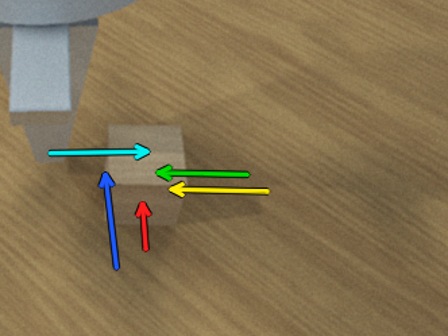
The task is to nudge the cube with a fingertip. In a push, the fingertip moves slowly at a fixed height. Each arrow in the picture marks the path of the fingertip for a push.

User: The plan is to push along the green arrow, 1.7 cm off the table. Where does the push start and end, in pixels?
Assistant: From (247, 174) to (158, 172)

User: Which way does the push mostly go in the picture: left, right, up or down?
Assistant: left

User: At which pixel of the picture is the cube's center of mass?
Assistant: (142, 175)

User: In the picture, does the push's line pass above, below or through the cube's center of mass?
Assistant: Through it

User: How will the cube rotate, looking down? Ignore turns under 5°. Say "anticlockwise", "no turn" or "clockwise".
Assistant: no turn
